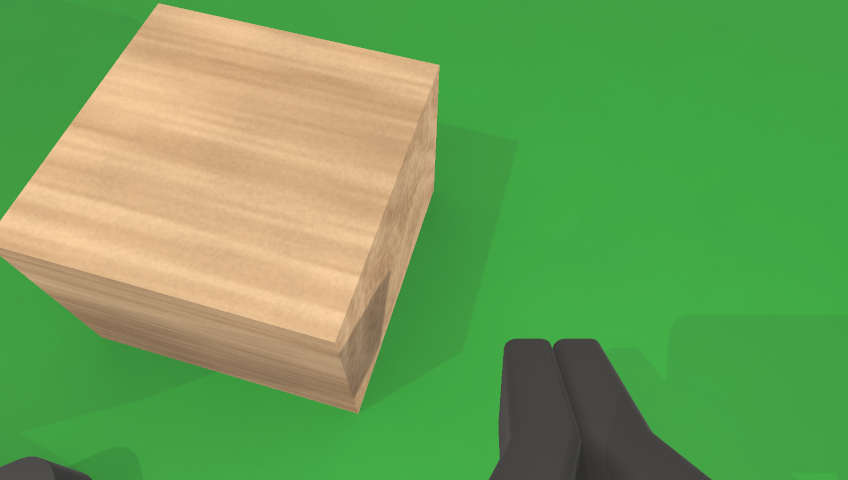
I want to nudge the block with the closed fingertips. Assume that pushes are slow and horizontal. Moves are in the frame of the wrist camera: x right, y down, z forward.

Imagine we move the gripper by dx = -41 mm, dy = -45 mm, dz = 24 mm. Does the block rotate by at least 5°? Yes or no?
Yes
